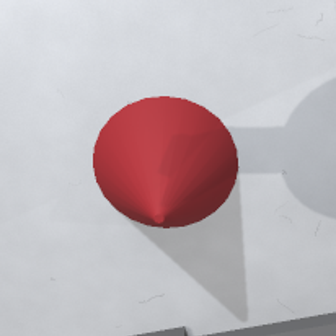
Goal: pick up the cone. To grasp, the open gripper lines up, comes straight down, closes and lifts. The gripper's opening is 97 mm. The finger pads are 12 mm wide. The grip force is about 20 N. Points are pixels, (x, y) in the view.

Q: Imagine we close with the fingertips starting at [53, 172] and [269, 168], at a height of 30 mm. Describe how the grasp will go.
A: It slips out of the fingers as they lift.
